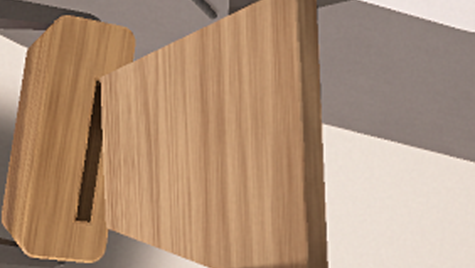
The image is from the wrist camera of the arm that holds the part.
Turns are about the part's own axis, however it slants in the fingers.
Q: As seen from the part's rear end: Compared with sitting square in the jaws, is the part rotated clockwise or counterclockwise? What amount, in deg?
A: counterclockwise, 4°

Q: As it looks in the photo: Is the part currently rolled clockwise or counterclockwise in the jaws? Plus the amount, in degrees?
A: counterclockwise, 4°
